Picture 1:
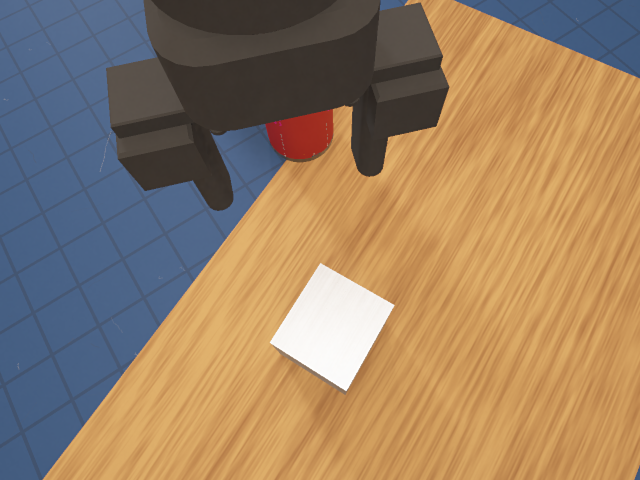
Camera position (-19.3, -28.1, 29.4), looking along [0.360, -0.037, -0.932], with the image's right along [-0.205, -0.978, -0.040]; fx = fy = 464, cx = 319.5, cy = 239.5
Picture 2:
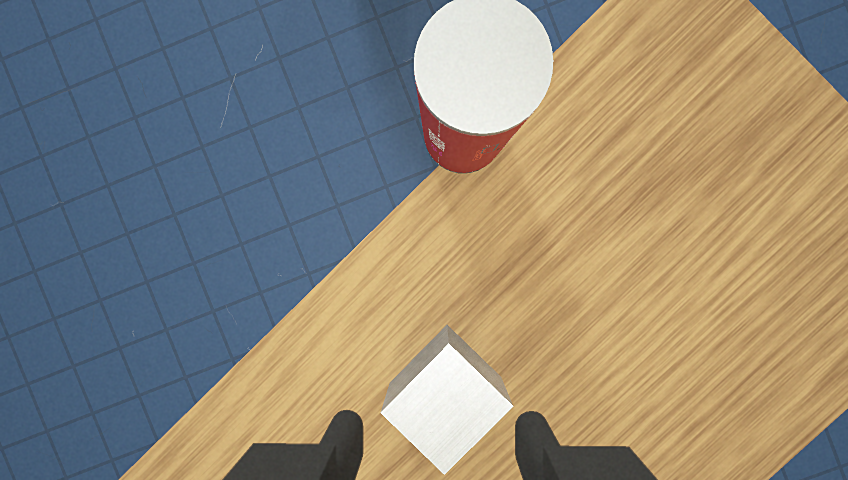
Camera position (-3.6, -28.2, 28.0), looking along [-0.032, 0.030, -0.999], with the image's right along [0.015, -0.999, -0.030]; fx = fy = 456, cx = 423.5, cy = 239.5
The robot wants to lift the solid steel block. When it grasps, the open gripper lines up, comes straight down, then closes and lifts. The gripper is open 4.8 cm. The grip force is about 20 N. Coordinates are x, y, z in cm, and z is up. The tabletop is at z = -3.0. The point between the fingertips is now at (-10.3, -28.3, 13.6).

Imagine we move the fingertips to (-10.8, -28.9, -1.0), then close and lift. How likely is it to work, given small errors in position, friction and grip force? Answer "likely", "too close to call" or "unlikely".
unlikely
